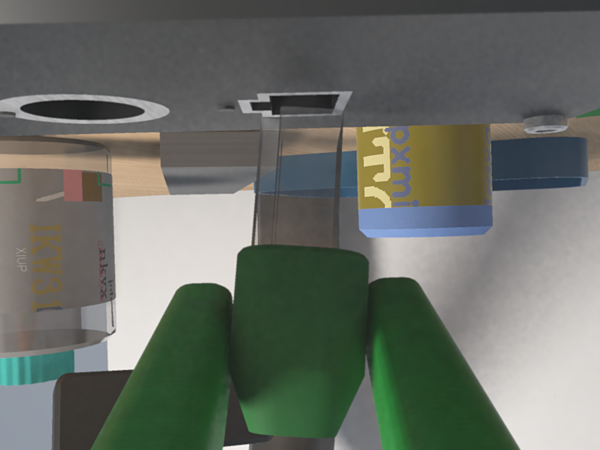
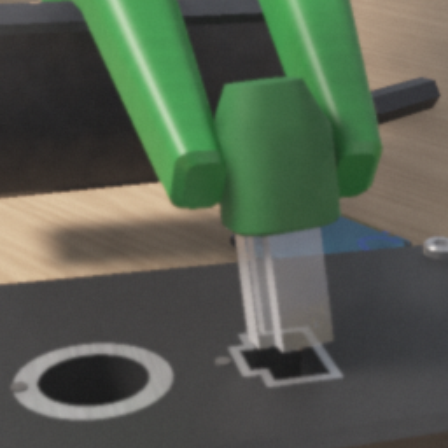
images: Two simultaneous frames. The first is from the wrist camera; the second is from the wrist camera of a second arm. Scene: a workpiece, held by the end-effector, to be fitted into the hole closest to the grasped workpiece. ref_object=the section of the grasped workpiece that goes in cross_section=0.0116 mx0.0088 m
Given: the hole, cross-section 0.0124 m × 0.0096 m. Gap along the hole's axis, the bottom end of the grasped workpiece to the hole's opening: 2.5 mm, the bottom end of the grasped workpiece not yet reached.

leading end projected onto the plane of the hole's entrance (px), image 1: (310, 104)
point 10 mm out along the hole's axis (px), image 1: (305, 193)
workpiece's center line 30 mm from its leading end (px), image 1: (294, 401)
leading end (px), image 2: (295, 337)
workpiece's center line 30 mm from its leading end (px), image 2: (266, 105)
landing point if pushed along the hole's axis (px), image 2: (294, 354)
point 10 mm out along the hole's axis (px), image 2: (291, 284)
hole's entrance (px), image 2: (289, 355)
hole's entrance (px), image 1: (303, 105)
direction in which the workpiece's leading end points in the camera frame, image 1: [0.06, -0.98, 0.21]
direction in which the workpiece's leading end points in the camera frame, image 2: [0.11, 0.98, 0.16]
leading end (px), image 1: (311, 126)
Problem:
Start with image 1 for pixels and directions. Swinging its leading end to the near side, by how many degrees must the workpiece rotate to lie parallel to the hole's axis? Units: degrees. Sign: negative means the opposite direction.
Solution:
13
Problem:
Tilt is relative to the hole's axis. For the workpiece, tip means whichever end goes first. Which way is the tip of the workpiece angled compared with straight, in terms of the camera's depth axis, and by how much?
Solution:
Away from the camera, 13°
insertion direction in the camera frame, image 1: [-0.03, -1.00, -0.01]
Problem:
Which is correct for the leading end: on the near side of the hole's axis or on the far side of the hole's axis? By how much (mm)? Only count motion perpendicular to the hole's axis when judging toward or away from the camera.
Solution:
0.0 mm
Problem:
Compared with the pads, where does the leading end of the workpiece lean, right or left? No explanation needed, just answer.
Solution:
right
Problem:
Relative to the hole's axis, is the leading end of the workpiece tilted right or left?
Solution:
right
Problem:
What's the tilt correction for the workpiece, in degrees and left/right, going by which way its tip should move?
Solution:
5° left
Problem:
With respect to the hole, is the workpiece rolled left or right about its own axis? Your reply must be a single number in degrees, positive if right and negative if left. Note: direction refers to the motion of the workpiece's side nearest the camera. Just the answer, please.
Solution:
-1
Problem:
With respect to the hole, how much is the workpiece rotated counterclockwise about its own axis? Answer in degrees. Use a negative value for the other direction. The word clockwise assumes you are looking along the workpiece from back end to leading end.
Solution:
1
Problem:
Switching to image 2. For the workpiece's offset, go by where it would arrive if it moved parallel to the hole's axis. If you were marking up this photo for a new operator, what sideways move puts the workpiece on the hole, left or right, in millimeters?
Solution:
Left, 0.8 mm
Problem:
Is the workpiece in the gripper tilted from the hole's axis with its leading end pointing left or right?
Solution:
right
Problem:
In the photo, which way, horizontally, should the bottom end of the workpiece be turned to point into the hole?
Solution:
Left
